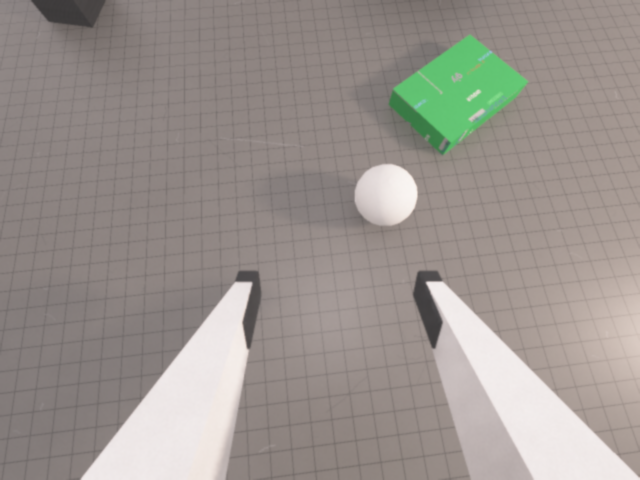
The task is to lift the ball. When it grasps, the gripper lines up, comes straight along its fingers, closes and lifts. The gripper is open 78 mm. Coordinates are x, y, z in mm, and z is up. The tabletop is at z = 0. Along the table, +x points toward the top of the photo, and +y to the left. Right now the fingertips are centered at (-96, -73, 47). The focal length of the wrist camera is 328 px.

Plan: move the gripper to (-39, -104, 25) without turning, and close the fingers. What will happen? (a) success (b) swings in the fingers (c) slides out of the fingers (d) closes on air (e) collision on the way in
a

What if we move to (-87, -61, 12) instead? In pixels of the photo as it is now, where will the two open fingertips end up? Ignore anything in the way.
(251, 278) and (378, 278)
